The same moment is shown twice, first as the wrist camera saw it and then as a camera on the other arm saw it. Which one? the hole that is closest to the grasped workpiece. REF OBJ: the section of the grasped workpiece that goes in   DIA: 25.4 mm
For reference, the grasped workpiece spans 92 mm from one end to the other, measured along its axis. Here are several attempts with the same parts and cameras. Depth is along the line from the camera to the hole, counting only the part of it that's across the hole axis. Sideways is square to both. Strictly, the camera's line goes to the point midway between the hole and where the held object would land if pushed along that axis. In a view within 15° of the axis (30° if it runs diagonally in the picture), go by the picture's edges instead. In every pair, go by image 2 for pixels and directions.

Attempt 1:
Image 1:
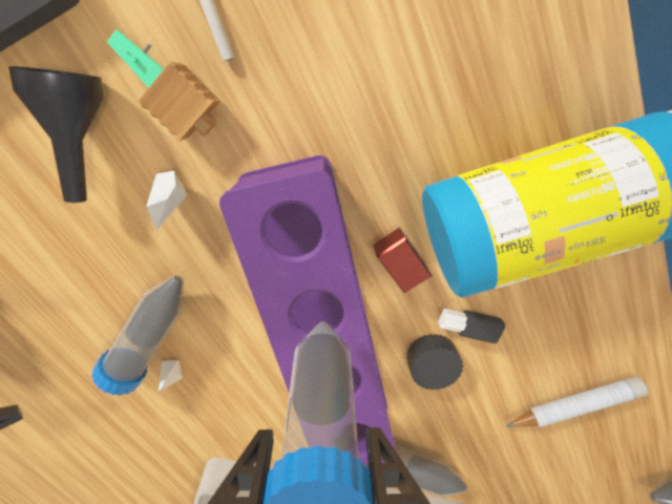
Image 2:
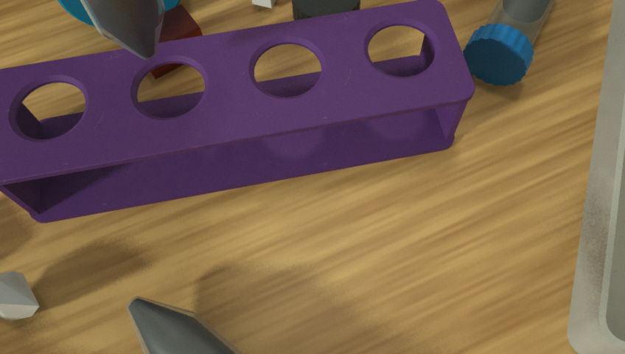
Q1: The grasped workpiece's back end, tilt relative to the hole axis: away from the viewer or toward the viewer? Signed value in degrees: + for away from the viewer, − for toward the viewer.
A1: 0
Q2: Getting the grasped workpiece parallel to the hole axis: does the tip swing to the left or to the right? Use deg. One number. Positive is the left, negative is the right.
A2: 0
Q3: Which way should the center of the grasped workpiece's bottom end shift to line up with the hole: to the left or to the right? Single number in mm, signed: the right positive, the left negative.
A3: 2.3
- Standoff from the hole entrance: 17.6 mm

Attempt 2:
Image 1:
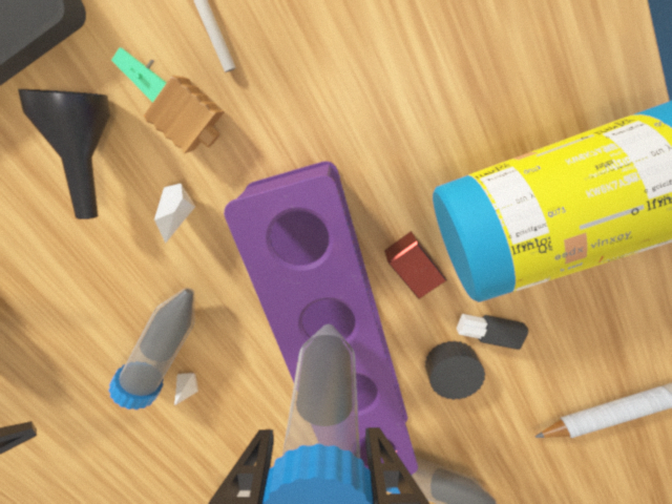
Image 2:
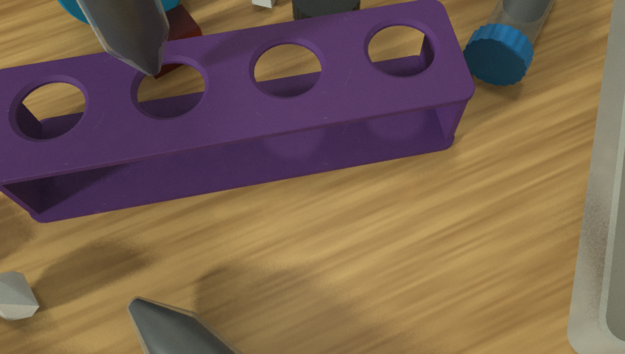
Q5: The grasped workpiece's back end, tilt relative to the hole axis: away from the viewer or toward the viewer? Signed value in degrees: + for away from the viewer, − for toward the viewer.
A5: 0
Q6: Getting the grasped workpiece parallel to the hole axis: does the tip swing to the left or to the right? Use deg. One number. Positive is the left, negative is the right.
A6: 0
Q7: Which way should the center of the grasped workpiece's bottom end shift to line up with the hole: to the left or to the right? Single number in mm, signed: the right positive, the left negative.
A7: 3.3
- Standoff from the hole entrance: 10.9 mm

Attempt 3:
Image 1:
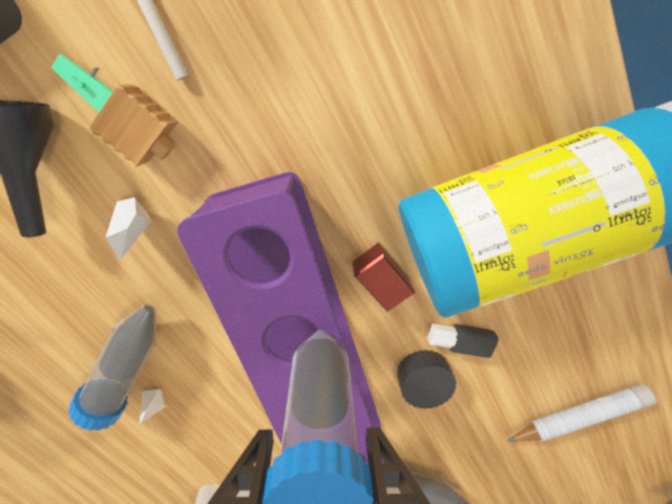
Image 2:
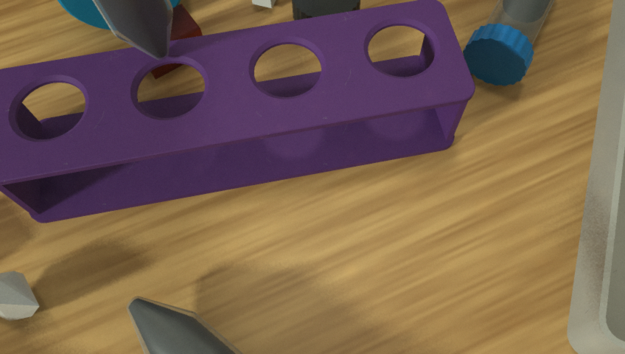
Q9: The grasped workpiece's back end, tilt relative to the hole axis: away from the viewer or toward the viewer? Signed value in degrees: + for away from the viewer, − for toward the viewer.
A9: 2
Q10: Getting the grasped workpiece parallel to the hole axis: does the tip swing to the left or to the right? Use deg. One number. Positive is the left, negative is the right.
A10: 4
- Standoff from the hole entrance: 2.6 mm

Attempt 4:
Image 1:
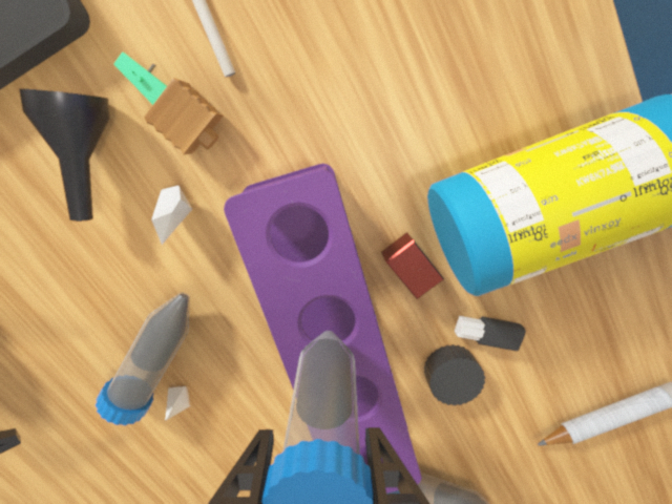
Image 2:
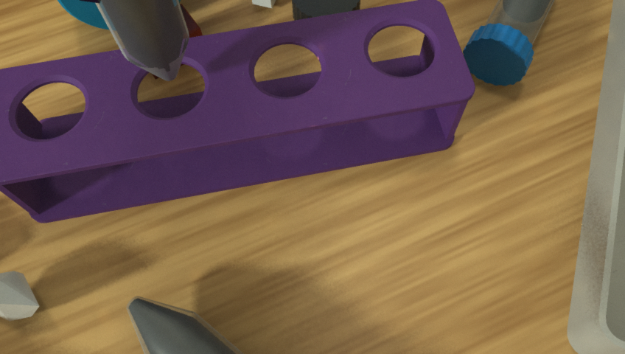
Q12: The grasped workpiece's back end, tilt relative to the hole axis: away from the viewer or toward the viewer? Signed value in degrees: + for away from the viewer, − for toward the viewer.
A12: -3
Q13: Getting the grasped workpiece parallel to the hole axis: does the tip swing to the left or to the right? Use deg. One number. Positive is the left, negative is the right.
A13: 0
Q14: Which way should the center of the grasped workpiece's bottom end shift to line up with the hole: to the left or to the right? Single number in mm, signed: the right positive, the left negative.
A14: -2.0
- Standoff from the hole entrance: 8.9 mm
